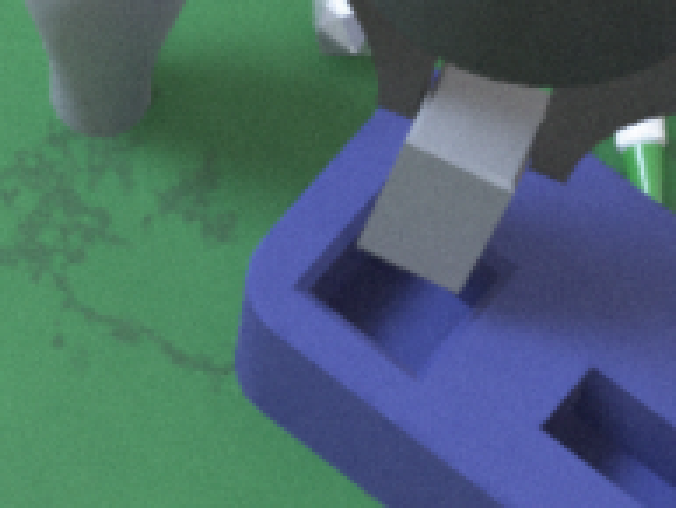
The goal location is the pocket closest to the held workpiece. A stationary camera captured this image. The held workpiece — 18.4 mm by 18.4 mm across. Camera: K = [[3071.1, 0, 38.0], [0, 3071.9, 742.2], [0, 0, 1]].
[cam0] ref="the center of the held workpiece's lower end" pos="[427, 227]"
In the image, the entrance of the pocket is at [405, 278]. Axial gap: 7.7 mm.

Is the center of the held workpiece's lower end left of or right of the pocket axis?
Right
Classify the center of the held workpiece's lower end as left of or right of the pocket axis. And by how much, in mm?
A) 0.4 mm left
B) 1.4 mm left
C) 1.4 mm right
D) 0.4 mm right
C
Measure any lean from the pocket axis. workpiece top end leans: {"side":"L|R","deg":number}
{"side":"R","deg":6}
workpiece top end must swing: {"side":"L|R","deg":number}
{"side":"L","deg":6}
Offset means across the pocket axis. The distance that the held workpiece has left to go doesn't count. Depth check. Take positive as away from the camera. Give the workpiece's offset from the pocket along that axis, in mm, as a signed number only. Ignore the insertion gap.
+6.1
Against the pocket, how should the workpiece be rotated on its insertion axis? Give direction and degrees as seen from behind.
Clockwise 15°
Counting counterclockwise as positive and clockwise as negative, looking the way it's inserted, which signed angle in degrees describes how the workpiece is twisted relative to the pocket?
15°
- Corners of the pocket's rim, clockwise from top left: [393, 189], [503, 269], [417, 368], [308, 286]
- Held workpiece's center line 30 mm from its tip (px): [471, 141]
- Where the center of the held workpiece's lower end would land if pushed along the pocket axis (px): [422, 247]
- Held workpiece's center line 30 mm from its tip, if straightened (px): [450, 141]
